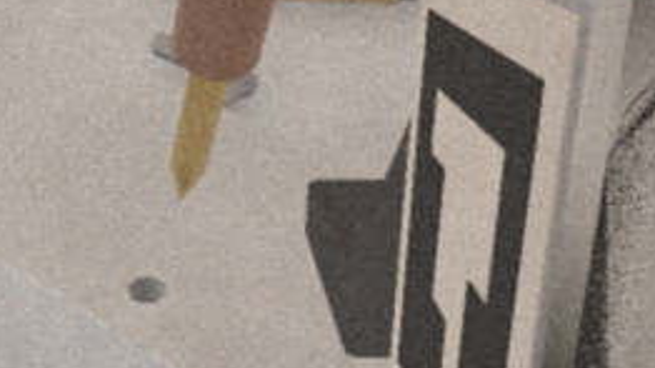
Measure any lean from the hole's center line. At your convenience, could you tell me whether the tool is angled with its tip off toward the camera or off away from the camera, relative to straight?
Away
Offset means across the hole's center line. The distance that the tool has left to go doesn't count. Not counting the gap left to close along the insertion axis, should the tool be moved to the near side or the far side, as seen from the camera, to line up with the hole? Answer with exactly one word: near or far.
near
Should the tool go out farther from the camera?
No
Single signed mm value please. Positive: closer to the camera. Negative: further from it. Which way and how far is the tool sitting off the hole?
-7.0
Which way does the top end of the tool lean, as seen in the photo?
Right
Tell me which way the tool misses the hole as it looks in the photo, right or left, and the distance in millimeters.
Right, 5.2 millimeters
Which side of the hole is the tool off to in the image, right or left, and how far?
Right, 5.2 mm
